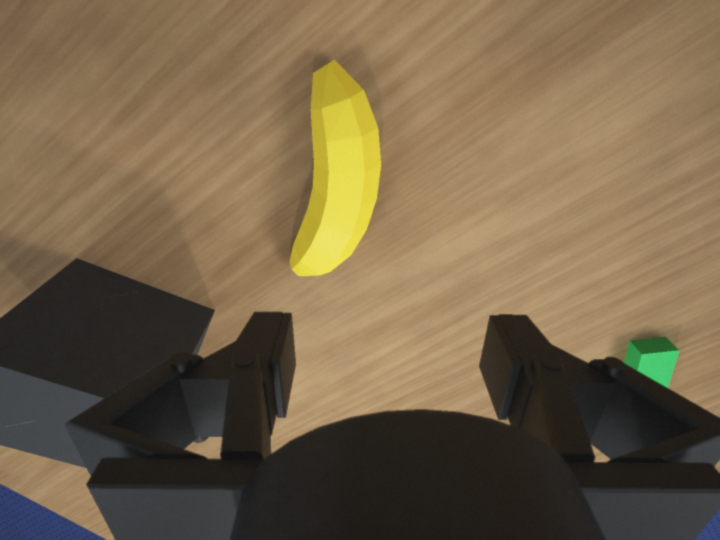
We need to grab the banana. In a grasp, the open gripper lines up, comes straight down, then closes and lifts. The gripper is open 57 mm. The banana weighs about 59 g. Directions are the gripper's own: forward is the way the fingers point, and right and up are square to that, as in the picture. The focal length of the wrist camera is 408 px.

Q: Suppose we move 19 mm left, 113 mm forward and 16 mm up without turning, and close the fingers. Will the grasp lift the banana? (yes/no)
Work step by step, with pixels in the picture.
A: Open fingertips: (285, 174) and (395, 176)
Their height above the table: 6 mm
Way in: clear.
The fingers overlap it by 22 mm from their tips.
Width at the pads: 34 mm
Once gripped, the pads press on it head-on.
Weight: about 59 g
Center of mass: (336, 190), 8 mm horizontally from the middle of where it's gripped
The pads can hold that.
Answer: yes
